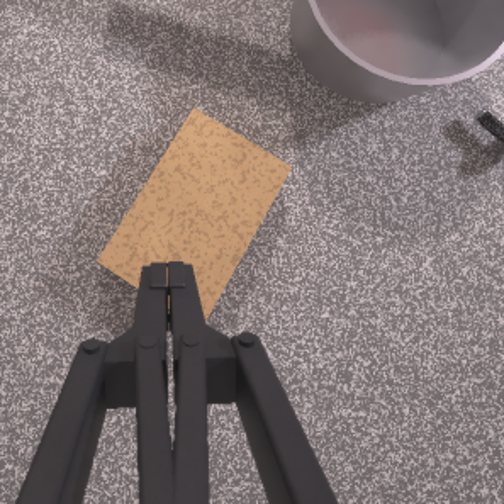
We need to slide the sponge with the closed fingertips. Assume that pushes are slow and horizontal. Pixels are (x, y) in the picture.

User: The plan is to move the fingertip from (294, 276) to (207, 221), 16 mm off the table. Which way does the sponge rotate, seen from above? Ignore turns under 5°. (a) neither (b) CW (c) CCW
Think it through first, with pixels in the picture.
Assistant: In the picture, it goes mostly left.
The center of mass is at (195, 214).
The push's line passes through the center of mass.
Pushing left, through the center of mass, slides it with almost no turn.
Answer: a
